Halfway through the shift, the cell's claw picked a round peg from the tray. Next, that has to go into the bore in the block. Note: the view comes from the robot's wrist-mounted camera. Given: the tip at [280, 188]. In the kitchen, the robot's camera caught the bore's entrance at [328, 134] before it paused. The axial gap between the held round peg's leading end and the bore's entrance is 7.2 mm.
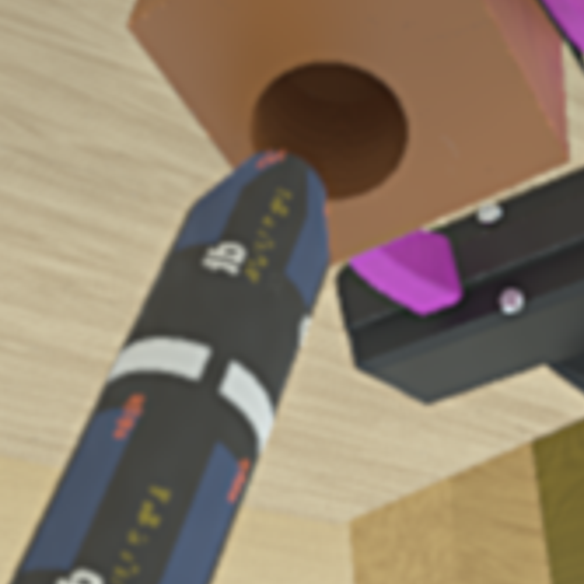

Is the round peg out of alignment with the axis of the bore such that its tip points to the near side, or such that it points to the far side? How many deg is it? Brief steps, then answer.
Tip at [280, 188]
50 mm back along its center line: [173, 441]
If it were straight, that would be at [238, 425]
The difference has a component of 31.9 px to the far side
At about 5.45 px/mm, that's 31.9 / 5.45 = 5.9 mm
Its back end leans asin(5.9 / 50) = 7° that way, so its tip points to the near side
Answer: Near side, 7°
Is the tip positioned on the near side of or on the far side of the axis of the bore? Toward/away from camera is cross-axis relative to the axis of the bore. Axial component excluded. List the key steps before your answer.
Tip at [280, 188], bore at [328, 134]
Gap along the axis ≈ 7.2 mm
Pushed straight in, it lands at [285, 160]
Its miss has a component of 33.3 px to the far side
Scale that way ≈ 5.71 px/mm
Offset = 33.3 / 5.71 = 5.8 mm
Answer: Far side
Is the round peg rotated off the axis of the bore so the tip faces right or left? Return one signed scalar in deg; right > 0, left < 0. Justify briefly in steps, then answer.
Tip at [280, 188]
50 mm back along its center line: [173, 441]
If it were straight, that would be at [238, 425]
The difference has a component of 63.0 px left
At about 7.91 px/mm, that's 63.0 / 7.91 = 8.0 mm
Its back end leans asin(8.0 / 50) = 9° that way, so its tip points right
Answer: 9
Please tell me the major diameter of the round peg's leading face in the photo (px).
91 px
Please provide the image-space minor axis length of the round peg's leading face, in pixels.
67 px
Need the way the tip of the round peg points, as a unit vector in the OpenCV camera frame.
[0.29, -0.79, 0.55]
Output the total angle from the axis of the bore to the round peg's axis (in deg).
11°
